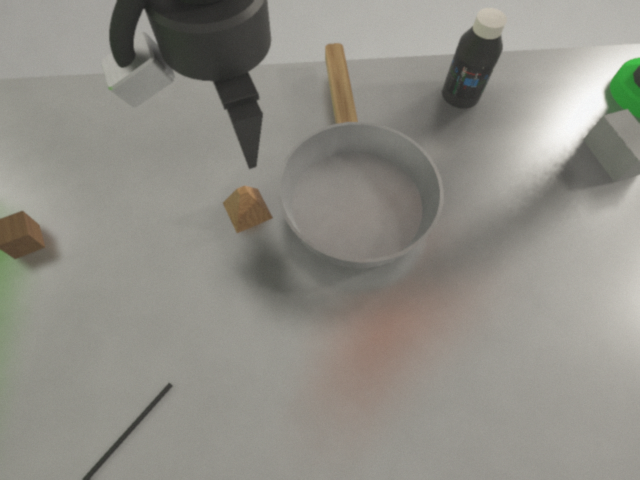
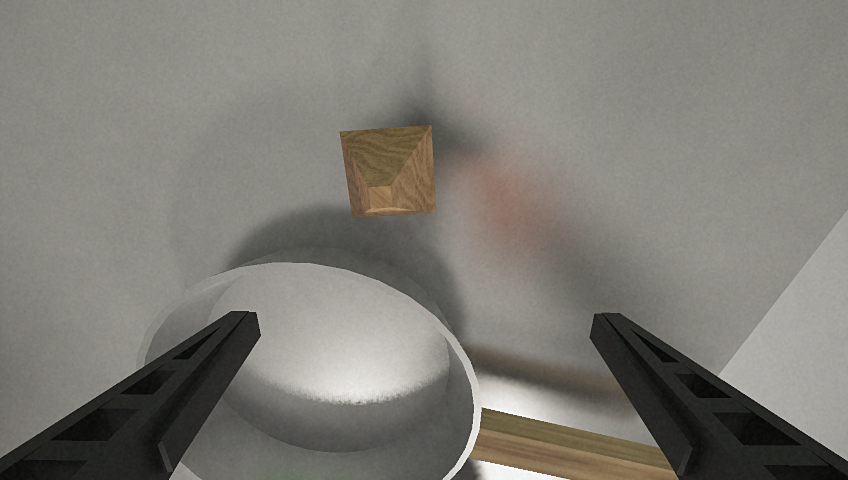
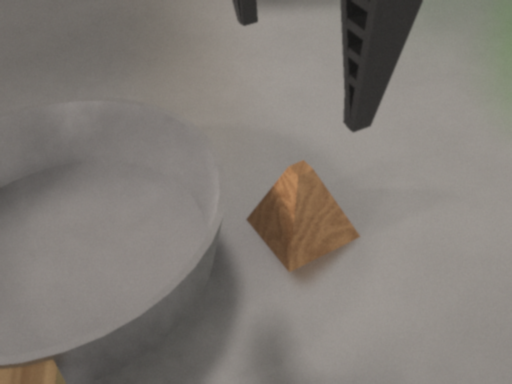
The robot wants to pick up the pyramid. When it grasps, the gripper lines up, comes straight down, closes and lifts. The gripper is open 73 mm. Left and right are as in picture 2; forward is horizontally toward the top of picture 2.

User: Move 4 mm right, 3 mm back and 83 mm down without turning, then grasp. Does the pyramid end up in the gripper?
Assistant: No

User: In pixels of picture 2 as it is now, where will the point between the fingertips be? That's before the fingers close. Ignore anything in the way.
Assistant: (435, 215)

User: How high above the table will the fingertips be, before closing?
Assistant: 20 mm

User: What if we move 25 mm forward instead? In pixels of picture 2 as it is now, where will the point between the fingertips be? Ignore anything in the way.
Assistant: (425, 217)

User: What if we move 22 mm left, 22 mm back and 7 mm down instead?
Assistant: (338, 378)
